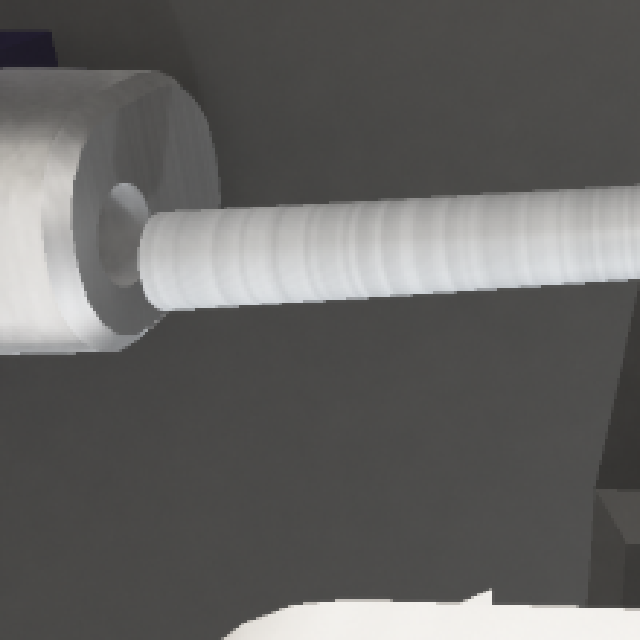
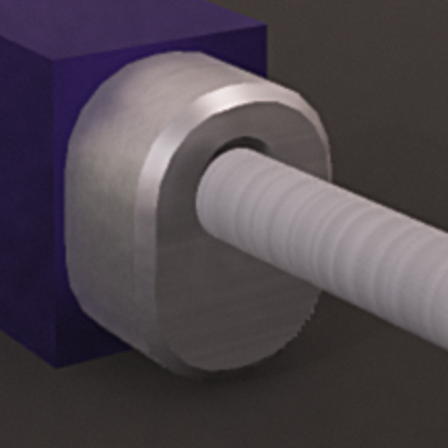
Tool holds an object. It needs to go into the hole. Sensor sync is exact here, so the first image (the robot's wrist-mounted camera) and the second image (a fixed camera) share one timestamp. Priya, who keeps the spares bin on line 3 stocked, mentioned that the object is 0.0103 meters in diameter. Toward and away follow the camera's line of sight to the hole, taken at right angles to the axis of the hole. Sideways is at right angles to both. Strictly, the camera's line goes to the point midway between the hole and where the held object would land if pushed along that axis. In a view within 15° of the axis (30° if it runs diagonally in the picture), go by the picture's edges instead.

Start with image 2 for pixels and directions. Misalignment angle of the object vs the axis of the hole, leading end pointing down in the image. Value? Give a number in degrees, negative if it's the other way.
+1

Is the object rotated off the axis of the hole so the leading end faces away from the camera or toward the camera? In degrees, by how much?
3 deg toward

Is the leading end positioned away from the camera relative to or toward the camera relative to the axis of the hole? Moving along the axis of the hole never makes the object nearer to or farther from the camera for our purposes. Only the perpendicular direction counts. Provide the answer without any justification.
toward

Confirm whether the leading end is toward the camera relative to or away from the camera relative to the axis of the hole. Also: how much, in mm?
2.6 mm toward
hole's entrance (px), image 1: [125, 235]
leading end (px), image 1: [164, 261]
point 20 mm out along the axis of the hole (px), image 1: [331, 232]
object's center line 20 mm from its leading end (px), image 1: [366, 249]
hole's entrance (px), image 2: [238, 182]
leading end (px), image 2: [233, 193]
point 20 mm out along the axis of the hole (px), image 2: [347, 235]
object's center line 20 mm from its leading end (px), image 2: [351, 247]
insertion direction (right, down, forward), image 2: [-0.55, -0.20, 0.81]
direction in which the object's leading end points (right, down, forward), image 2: [-0.59, -0.20, 0.78]
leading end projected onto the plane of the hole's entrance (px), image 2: [217, 185]
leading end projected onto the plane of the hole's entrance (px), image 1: [130, 262]
